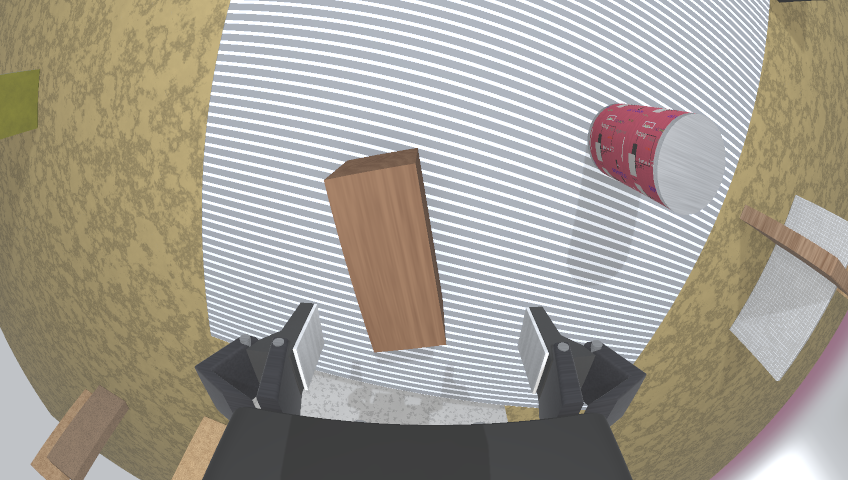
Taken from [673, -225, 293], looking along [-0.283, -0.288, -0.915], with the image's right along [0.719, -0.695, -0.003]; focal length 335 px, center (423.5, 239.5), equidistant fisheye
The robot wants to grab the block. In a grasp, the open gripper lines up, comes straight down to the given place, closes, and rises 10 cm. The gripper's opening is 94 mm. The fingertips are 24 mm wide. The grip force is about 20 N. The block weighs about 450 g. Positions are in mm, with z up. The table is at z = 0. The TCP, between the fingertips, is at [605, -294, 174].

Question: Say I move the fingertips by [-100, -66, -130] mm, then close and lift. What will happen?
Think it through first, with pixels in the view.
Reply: Open fingertips: [349, 334] and [445, 337]
Their height above the table: 43 mm
Way in: clear.
The fingers overlap it by 32 mm from their tips.
They meet a corner or a slope.
That's too steep for friction to hold.
Answer: It slips out as the fingers close.

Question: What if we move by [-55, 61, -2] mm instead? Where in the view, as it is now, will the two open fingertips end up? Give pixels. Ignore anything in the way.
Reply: [186, 301] and [346, 315]

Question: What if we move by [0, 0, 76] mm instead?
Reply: [267, 467] and [570, 472]

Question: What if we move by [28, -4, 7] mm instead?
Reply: [362, 306] and [578, 306]

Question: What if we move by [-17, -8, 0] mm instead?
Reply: [314, 349] and [503, 354]

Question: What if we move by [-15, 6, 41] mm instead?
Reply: [264, 393] and [502, 406]

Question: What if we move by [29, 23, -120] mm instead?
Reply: [366, 182] and [493, 185]

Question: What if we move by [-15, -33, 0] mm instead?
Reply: [354, 375] and [531, 375]

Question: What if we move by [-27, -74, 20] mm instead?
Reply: [393, 446] and [557, 438]
